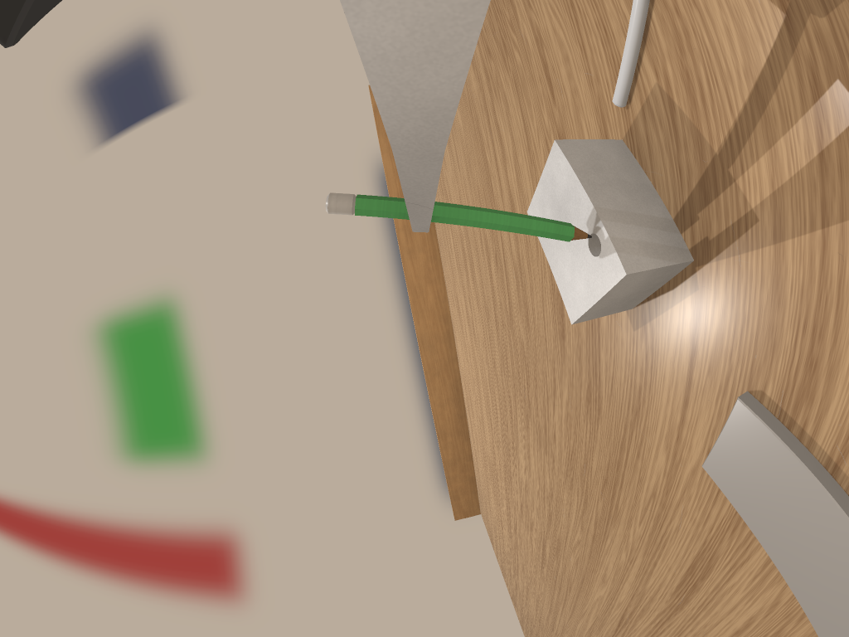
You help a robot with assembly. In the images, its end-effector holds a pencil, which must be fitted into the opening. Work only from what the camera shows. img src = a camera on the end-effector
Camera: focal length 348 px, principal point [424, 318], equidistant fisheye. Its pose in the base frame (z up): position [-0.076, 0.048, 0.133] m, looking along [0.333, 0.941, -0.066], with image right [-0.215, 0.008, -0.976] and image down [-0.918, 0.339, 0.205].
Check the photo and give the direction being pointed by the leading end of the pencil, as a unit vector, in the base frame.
[-0.23, 0.16, -0.96]
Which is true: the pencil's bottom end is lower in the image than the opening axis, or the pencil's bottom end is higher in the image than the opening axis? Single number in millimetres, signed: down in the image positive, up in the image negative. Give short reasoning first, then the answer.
Leading end at [591, 236], opening at [594, 245]
Gap along the axis ≈ 0.3 mm
Pushed straight in, it lands at [592, 236]
Its miss has a component of 8.5 px up in the image
Scale that way ≈ 2.26 px/mm
Offset = 8.5 / 2.26 = 3.8 mm
So: -3.8
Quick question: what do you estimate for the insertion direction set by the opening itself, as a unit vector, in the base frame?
[0.00, 0.00, -1.00]
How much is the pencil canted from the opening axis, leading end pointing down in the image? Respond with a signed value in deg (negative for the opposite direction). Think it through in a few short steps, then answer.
Leading end at [591, 236]
50 mm back along its center line: [486, 218]
If it were straight, that would be at [487, 253]
The difference has a component of 34.8 px up in the image
At about 2.5 px/mm, that's 34.8 / 2.5 = 13.9 mm
Its back end leans asin(13.9 / 50) = 16° that way, so its leading end points down in the image
So: 16
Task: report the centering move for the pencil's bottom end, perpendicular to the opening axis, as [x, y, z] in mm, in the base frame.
[-3.8, 0.9, 0.0]
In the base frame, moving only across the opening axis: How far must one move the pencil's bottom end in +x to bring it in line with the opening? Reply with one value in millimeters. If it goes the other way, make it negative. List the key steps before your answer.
Move down in the image ≈ 3.8 mm, along [-0.89, 0.46, 0.00]
Move away from the camera ≈ -0.9 mm, along [0.46, 0.89, 0.00]
x: 3.8 × -0.89 + -0.9 × 0.46 = -3.8 mm
So: -3.8
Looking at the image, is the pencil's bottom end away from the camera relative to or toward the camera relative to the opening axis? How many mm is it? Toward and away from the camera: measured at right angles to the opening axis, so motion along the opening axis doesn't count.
Away, 0.9 mm
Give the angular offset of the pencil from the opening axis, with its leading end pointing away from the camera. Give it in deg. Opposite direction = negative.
2
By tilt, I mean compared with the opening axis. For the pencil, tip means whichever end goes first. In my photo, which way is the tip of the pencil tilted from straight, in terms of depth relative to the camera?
Away from the camera
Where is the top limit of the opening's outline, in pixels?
[592, 233]
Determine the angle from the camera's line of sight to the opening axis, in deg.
56 degrees
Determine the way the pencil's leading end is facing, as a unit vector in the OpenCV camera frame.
[0.99, 0.07, 0.13]
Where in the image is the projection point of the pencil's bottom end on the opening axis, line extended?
[594, 245]
